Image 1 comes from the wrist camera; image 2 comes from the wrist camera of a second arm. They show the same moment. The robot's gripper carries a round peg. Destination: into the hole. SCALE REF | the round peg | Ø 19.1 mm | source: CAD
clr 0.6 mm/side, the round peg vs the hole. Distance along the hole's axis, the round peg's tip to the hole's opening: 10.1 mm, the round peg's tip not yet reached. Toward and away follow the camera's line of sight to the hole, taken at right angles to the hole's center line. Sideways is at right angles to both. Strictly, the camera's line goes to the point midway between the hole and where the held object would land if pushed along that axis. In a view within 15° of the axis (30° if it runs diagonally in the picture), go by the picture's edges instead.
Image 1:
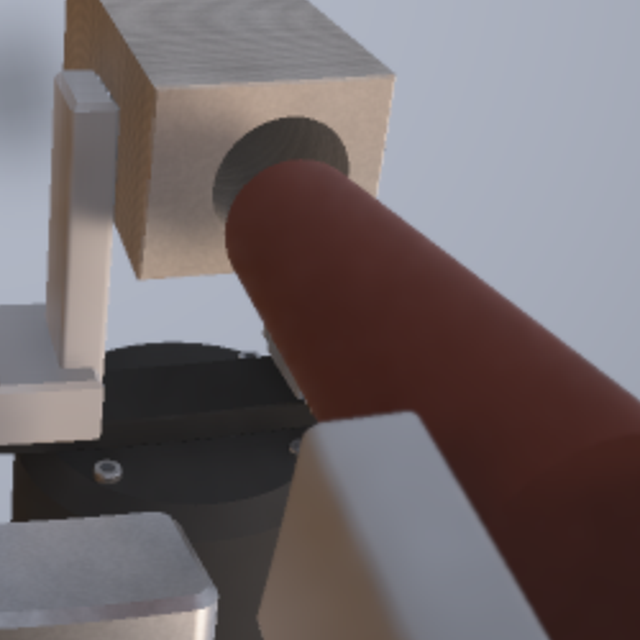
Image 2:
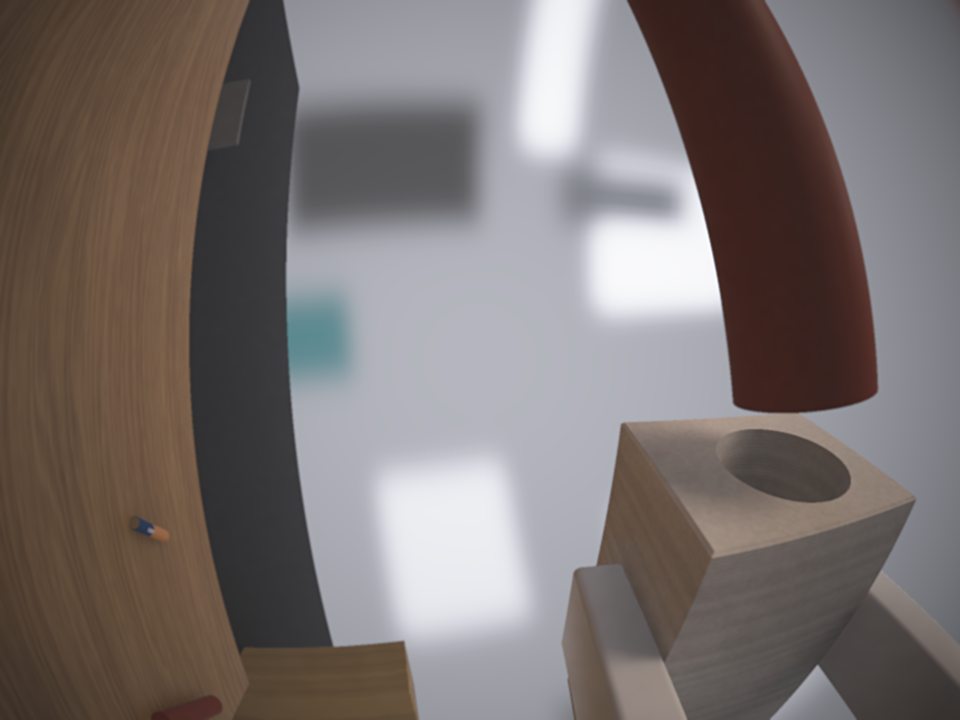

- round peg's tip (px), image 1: [296, 230]
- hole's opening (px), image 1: [282, 183]
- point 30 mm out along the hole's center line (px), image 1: [366, 298]
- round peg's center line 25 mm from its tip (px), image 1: [344, 286]
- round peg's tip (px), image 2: [805, 394]
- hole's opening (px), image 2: [784, 460]
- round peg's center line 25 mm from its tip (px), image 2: [771, 187]
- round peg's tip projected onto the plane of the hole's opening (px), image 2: [785, 468]
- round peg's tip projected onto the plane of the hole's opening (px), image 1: [271, 195]

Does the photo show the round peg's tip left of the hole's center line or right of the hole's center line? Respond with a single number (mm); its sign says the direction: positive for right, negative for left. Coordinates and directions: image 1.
-2

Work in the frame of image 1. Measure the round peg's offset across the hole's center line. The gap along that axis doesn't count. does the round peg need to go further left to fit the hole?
no

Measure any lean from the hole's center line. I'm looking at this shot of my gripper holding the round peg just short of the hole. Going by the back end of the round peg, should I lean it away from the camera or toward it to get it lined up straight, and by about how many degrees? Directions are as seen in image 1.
Away from the camera, 18°

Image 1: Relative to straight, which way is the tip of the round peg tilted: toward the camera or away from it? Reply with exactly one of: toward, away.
away

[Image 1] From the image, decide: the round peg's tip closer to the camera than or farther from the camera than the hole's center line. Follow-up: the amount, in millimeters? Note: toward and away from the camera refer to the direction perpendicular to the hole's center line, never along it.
1 mm farther

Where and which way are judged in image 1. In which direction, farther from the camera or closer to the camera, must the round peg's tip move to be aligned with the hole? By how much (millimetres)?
1 mm closer
